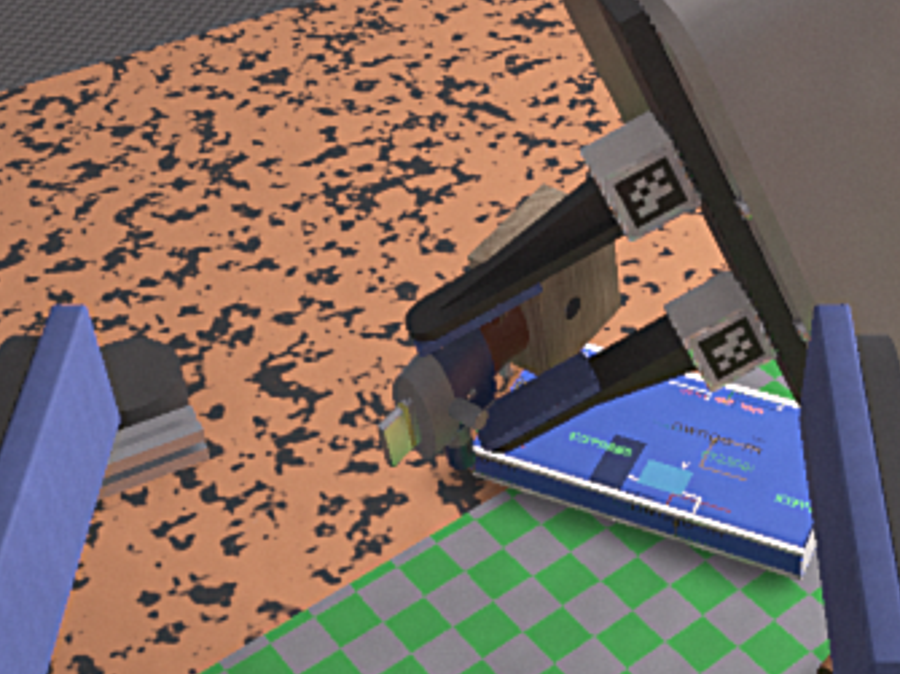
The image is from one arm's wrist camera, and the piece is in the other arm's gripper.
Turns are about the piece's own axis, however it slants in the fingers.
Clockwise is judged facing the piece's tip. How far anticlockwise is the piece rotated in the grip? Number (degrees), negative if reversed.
-18
